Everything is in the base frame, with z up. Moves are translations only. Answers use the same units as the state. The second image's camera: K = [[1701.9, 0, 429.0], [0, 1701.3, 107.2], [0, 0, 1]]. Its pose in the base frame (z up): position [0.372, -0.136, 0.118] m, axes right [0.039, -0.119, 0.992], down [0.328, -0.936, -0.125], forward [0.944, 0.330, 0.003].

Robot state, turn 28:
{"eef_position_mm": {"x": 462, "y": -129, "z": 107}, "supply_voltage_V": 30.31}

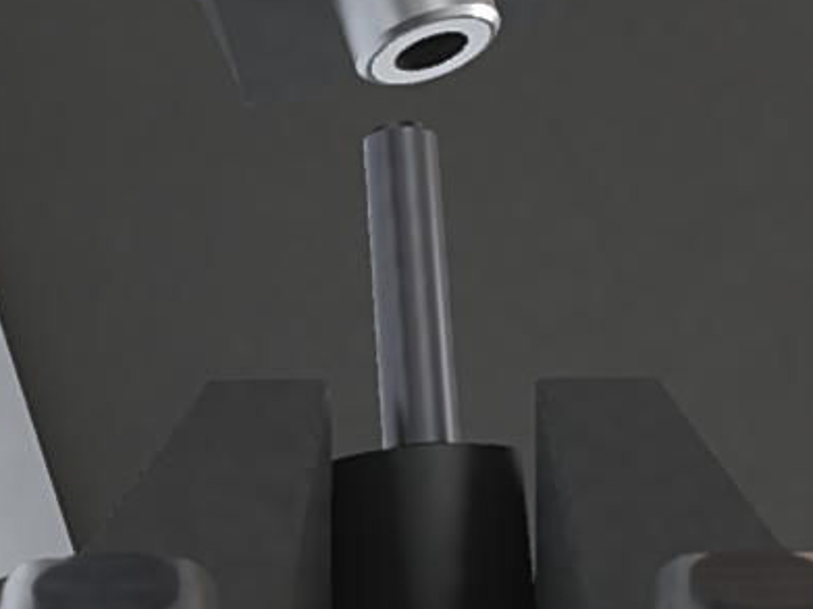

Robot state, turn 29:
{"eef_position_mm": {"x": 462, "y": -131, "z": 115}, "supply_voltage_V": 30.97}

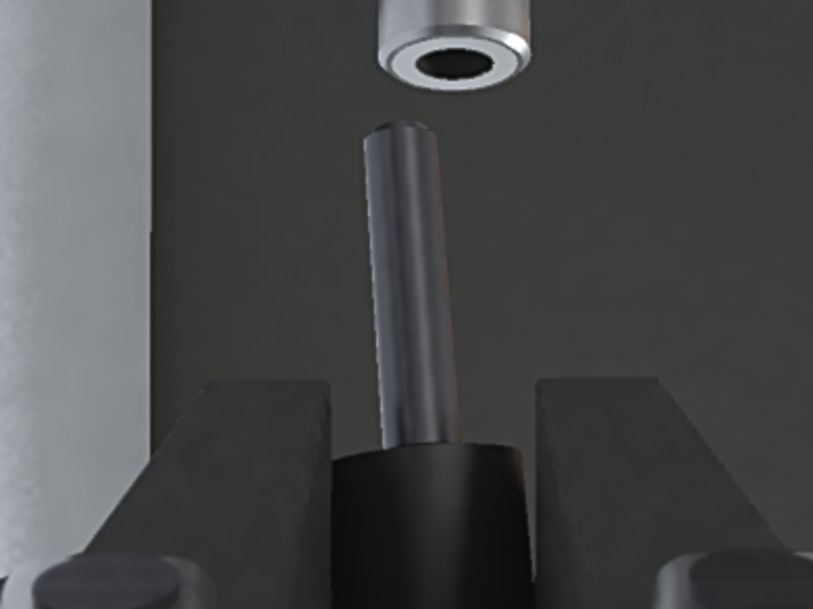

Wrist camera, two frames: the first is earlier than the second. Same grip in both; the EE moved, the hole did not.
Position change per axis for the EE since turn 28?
{"x": 0, "y": -2, "z": 8}
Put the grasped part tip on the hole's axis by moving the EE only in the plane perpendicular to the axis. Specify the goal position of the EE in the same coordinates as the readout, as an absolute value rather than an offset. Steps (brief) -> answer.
Now at {"x": 462, "y": -131, "z": 115}
Move by {"x": -1, "y": 0, "z": 3}
x: 462 - 1 = 461
y: -131 + 0 = -131
z: 115 + 3 = 118
So: {"x": 461, "y": -131, "z": 118}
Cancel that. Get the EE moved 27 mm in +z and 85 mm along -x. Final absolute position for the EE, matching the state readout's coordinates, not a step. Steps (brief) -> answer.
Now at {"x": 462, "y": -131, "z": 115}
Move by {"x": -85, "y": 0, "z": 27}
x: 462 - 85 = 377
y: -131 + 0 = -131
z: 115 + 27 = 142
So: {"x": 377, "y": -131, "z": 142}
